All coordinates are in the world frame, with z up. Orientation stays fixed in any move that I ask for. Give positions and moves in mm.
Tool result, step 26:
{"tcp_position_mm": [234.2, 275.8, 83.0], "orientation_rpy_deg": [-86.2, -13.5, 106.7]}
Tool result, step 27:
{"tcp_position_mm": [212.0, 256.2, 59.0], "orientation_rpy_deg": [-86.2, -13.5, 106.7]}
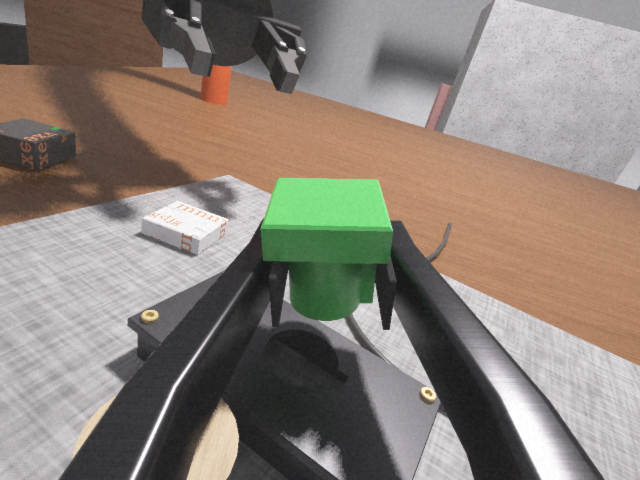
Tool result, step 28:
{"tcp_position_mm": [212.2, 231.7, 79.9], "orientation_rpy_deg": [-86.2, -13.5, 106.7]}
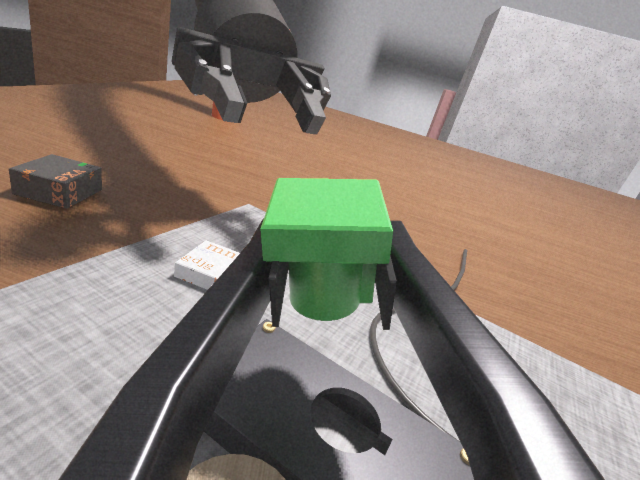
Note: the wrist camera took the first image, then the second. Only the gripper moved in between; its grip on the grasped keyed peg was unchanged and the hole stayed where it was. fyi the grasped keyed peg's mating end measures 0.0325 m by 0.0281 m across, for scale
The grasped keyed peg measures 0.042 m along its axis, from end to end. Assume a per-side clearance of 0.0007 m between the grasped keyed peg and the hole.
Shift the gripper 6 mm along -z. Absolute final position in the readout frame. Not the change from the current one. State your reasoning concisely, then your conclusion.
Now at [212.2, 231.7, 79.9]
Move by [0.0, 0.0, -6.0]
x: 212.2 + 0.0 = 212.2
y: 231.7 + 0.0 = 231.7
z: 79.9 - 6.0 = 73.9
Final answer: [212.2, 231.7, 73.9]
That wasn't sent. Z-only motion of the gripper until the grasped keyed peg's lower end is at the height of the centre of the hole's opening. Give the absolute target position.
[212.2, 231.7, 39.1]
